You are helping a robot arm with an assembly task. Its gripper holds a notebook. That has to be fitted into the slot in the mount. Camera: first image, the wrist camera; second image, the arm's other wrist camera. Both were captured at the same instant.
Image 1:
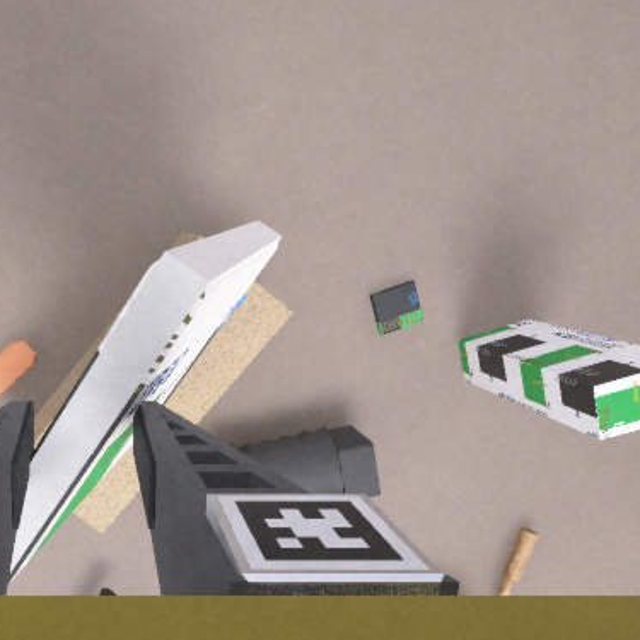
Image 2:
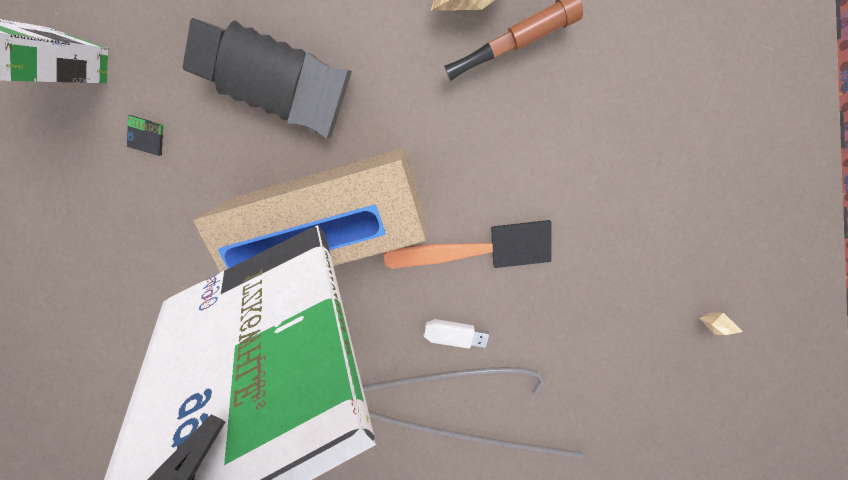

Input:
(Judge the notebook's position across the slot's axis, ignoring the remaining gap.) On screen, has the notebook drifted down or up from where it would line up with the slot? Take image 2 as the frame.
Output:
Down
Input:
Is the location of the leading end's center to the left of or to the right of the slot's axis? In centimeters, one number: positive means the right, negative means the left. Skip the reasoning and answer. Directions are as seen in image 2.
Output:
-2.30
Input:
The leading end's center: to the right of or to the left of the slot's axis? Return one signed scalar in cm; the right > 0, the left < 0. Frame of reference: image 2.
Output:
-2.30
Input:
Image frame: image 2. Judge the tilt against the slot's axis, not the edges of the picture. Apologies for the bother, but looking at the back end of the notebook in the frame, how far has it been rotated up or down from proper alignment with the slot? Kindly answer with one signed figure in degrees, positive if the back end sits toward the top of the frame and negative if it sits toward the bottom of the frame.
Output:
-11.1°
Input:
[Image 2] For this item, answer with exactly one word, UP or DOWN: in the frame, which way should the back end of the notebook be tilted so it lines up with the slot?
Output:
UP
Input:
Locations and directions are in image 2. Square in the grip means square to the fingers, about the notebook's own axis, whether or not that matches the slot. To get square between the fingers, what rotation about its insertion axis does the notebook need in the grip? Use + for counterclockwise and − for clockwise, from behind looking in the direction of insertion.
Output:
31.5°
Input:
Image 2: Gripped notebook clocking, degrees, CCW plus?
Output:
-31.5°
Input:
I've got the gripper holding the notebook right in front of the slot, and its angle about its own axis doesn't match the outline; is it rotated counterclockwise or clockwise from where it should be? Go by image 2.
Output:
It's rotated 6.1° counterclockwise from where it should be.
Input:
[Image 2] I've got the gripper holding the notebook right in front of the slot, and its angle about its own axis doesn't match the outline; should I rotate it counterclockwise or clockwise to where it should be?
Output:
Rotate it 6.1° clockwise.
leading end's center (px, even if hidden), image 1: (197, 331)
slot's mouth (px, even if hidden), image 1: (152, 374)
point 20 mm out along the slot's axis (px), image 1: (157, 388)
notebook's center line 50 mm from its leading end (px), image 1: (159, 365)
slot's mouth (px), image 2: (300, 242)
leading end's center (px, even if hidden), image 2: (248, 268)
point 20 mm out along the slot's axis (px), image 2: (289, 256)
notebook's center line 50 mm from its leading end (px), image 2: (243, 337)
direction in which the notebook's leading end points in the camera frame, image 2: [-0.32, -0.51, 0.80]
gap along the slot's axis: 1.72 cm
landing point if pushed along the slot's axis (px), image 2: (261, 255)
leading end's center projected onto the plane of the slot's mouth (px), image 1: (189, 324)
